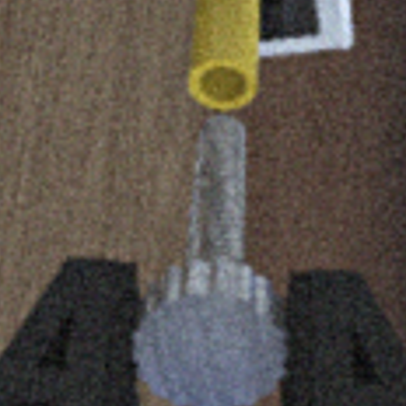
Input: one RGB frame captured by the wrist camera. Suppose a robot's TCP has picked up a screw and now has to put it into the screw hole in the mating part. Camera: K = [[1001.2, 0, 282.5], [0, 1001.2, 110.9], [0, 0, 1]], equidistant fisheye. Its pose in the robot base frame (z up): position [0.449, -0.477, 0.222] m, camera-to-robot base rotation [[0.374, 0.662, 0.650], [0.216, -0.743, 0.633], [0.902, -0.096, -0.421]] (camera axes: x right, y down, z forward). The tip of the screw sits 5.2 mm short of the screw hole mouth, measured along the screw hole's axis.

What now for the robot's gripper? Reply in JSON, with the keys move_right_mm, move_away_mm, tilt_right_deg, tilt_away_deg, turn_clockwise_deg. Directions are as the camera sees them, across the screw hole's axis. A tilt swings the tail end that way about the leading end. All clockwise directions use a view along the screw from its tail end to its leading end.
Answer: {"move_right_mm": -0.2, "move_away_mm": -3.8, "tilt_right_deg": 0, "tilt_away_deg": 18, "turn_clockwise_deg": 0}
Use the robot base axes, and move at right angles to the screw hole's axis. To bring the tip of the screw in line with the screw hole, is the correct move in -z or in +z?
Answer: +z
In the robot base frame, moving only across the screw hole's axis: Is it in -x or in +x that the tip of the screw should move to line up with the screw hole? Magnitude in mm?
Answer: -x, 3.5 mm
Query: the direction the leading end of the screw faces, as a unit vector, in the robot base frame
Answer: [0.28, 0.89, -0.36]
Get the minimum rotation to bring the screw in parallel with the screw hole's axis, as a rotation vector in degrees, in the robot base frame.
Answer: [8, 4, 16]
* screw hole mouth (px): (222, 84)
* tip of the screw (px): (222, 134)
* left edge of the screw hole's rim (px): (198, 83)
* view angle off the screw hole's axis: 43°
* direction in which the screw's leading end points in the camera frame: [-0.03, -0.44, 0.90]
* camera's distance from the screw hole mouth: 12.9 cm
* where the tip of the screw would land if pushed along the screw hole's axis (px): (223, 106)
